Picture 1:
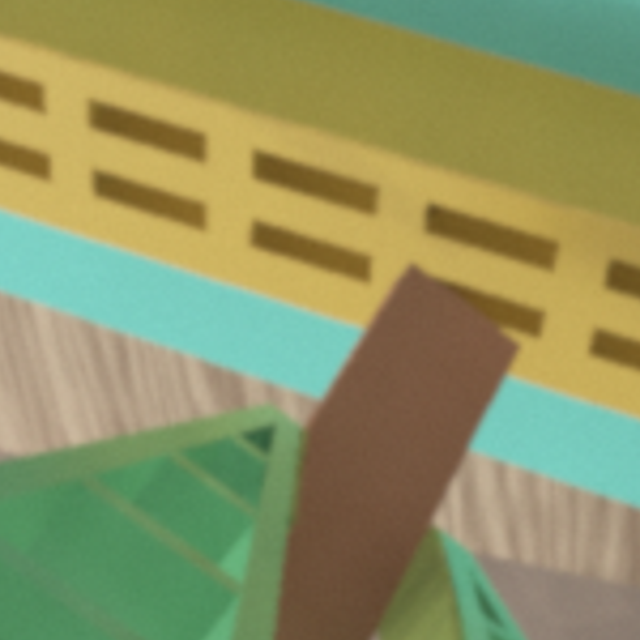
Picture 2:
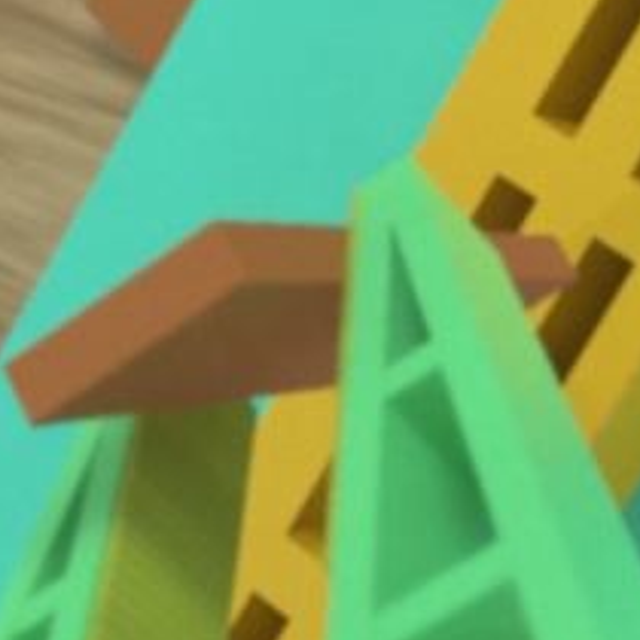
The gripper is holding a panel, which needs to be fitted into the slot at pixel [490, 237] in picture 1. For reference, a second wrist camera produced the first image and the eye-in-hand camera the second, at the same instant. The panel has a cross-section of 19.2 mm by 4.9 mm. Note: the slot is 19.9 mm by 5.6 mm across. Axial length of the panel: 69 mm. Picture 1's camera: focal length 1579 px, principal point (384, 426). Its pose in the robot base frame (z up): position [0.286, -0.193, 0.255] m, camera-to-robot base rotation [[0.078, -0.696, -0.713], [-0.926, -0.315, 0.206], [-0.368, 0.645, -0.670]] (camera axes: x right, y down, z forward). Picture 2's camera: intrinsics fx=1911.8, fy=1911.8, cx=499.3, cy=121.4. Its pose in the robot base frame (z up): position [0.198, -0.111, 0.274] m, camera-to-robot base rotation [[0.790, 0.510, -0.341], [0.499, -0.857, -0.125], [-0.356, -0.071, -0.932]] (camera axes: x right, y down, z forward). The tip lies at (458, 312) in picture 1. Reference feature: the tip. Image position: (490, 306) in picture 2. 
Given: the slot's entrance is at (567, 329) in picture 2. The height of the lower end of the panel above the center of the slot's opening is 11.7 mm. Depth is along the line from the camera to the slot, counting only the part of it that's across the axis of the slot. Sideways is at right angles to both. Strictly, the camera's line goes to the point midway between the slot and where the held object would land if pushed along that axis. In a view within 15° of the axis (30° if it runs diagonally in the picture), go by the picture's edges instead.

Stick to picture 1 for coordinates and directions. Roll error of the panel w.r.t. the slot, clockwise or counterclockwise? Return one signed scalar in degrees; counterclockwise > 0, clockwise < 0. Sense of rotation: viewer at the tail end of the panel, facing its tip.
-27
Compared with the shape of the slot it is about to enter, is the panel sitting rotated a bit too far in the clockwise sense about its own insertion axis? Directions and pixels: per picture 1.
Yes
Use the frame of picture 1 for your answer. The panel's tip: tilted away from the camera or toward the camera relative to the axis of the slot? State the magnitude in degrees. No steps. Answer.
0°
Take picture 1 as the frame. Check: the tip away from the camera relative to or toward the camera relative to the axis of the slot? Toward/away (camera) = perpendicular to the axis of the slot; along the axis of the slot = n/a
Away
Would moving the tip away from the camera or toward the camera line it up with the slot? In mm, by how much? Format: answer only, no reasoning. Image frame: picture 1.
Toward, 5 mm
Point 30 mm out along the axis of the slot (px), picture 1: (415, 368)
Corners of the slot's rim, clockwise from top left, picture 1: (426, 201), (559, 242), (553, 273), (422, 232)
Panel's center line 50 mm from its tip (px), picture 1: (315, 564)
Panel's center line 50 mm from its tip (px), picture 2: (254, 318)
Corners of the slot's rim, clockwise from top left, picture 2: (593, 235), (636, 263), (540, 423), (499, 393)
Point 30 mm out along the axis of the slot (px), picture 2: (460, 339)
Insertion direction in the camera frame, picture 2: [0.36, 0.07, 0.93]
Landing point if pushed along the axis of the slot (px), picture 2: (530, 304)
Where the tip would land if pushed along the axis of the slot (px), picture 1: (485, 263)
